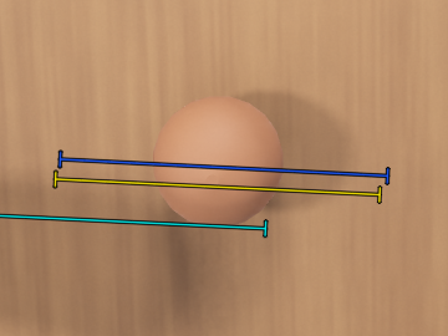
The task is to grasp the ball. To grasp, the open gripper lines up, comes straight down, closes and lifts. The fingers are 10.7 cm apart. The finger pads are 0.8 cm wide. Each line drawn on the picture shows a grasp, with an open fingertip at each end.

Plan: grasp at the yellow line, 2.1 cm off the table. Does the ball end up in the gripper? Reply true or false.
true
